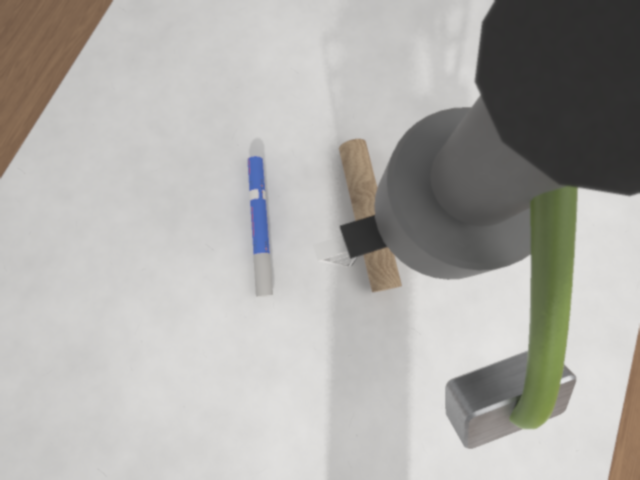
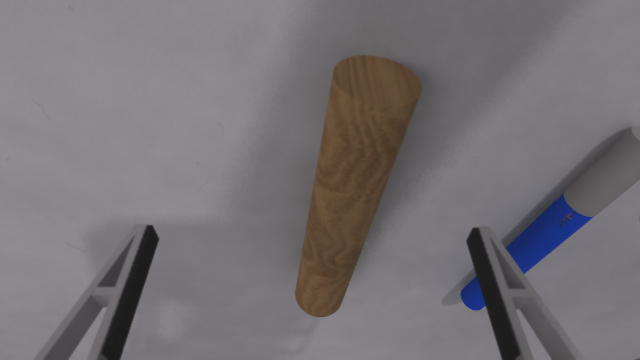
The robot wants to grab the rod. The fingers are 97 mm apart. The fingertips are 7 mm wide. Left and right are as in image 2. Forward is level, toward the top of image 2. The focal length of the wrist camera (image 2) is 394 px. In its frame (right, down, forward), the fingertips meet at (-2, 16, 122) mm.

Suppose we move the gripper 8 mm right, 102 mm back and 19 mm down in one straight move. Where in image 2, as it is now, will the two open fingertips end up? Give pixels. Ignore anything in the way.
(240, 313) and (421, 314)

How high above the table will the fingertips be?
33 mm

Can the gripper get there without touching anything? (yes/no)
yes
